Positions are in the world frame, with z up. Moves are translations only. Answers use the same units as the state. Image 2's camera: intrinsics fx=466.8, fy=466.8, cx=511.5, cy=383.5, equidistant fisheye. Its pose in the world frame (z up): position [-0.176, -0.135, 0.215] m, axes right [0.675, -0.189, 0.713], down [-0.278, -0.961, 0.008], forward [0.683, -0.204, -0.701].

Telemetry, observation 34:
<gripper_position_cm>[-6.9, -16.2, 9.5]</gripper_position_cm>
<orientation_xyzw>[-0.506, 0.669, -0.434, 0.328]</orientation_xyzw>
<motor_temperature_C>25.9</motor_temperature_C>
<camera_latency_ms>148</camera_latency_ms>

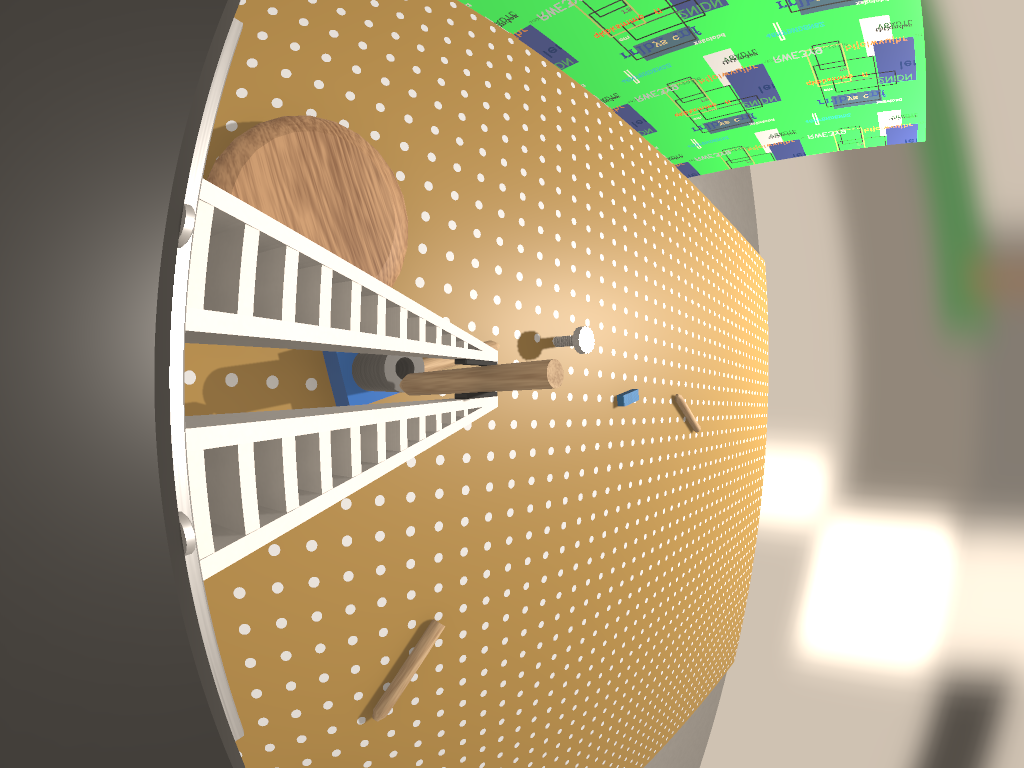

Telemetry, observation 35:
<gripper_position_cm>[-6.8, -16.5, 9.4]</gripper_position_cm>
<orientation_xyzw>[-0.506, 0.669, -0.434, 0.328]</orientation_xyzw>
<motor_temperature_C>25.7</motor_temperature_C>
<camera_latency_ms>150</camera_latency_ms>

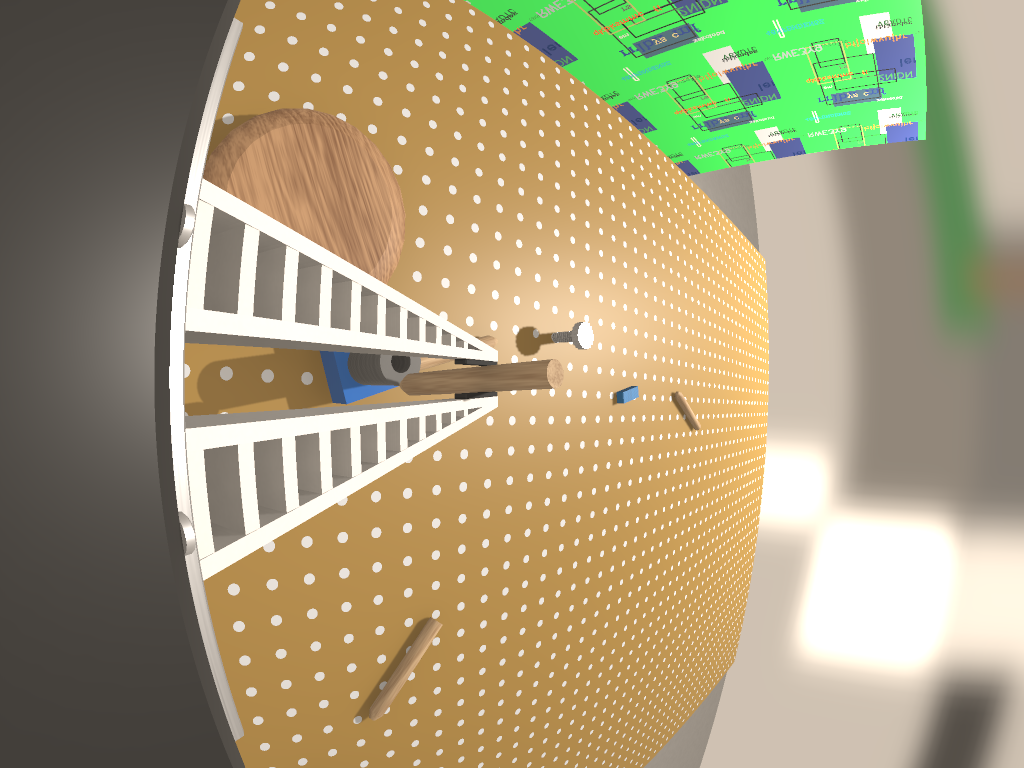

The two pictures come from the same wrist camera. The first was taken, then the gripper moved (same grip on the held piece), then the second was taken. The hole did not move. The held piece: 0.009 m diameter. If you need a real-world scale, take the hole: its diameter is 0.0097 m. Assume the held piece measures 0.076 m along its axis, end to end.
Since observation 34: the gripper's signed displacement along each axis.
[0.1, -0.3, -0.1]
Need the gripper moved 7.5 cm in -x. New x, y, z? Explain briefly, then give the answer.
Now at [-6.8, -16.5, 9.4]
Move by [-7.5, 0.0, 0.0]
x: -6.8 - 7.5 = -14.3
y: -16.5 + 0.0 = -16.5
z: 9.4 + 0.0 = 9.4
=> [-14.3, -16.5, 9.4]
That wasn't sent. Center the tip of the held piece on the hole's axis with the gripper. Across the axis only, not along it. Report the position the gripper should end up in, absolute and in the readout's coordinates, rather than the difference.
[-6.5, -15.6, 9.4]
